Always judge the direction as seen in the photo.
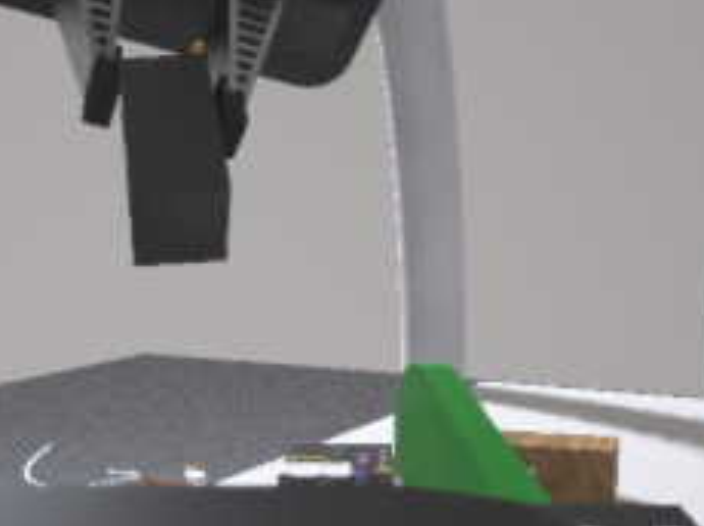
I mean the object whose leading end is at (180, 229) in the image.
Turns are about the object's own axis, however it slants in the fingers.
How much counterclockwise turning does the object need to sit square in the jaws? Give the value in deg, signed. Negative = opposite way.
-17
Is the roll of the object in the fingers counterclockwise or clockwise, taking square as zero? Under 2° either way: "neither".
counterclockwise
